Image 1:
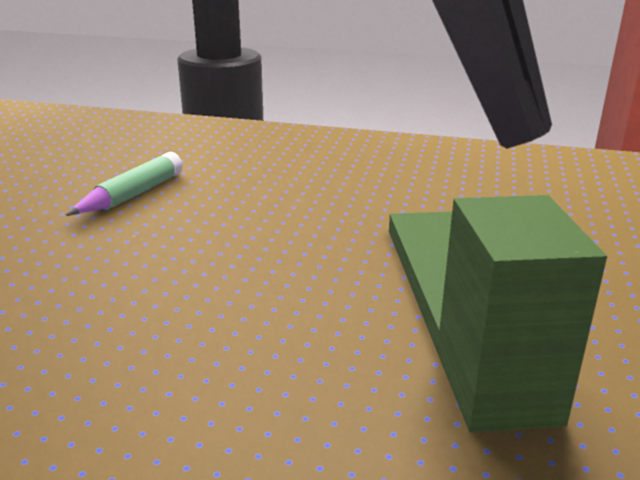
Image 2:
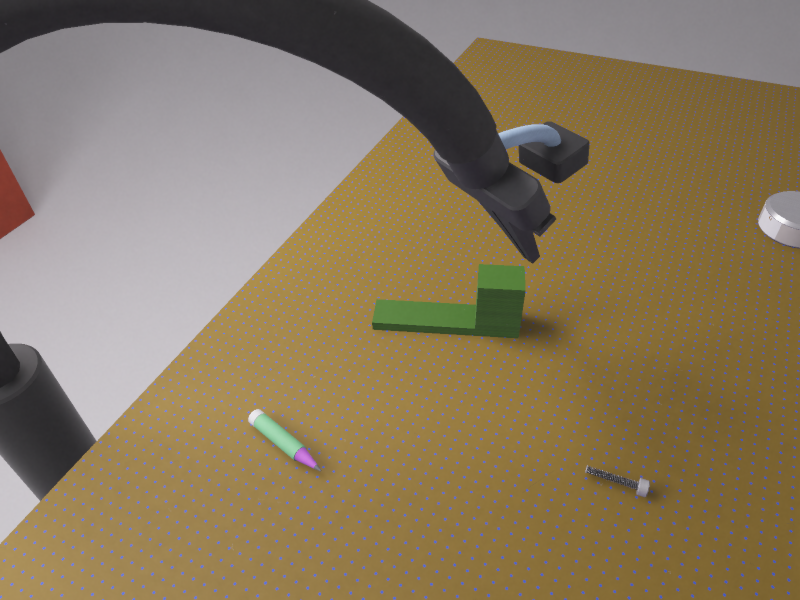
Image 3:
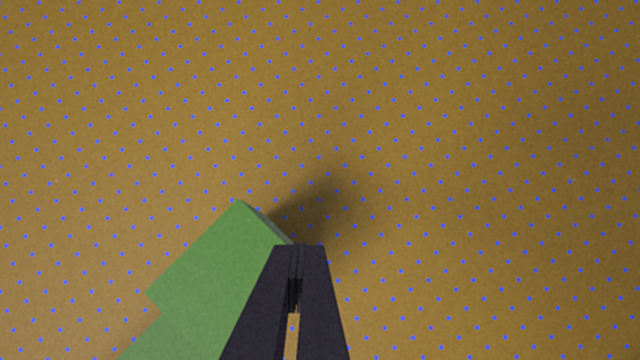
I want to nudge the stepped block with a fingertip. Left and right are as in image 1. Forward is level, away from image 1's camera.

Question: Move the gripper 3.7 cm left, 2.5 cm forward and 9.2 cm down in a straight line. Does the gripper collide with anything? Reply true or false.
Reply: false
